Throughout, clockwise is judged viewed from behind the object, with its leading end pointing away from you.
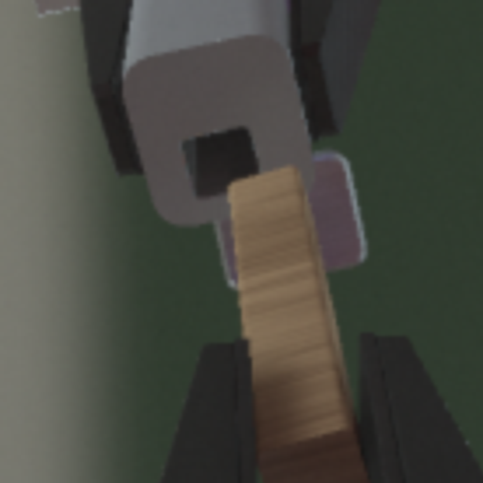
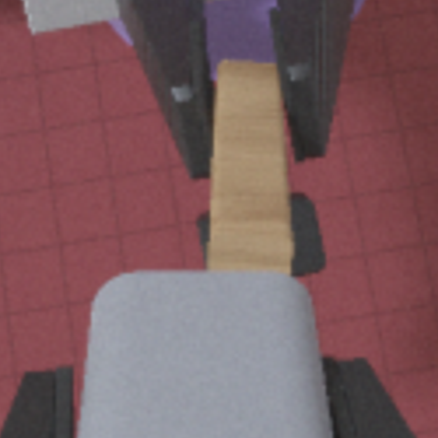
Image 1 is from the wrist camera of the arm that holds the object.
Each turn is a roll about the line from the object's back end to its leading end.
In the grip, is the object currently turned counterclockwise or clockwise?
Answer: Counterclockwise
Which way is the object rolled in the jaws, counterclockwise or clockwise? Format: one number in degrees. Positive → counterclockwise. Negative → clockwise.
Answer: +15
